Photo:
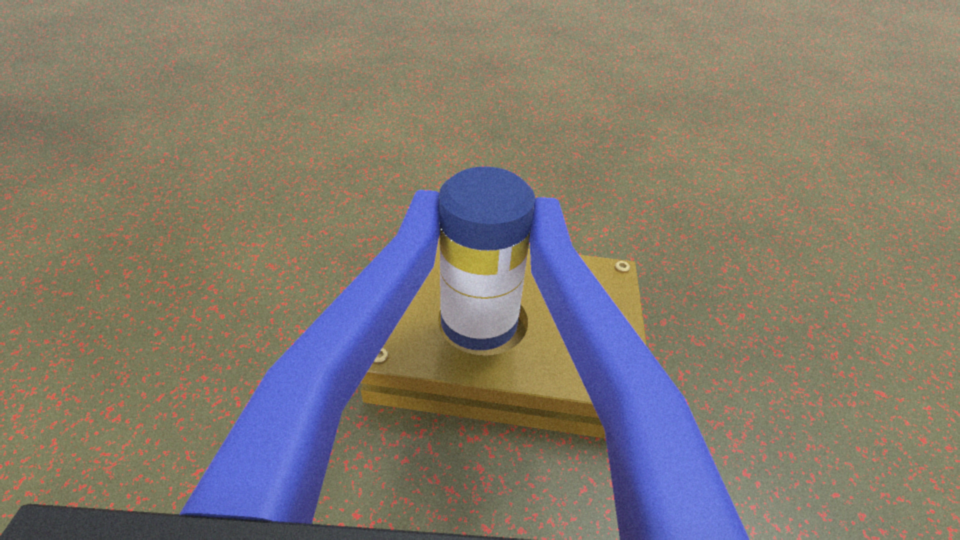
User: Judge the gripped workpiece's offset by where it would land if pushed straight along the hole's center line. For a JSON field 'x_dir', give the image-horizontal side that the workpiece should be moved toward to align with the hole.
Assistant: right
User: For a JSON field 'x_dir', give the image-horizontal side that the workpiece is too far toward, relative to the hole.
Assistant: left
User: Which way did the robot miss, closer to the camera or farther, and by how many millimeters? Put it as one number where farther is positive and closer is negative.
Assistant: -9.7 mm
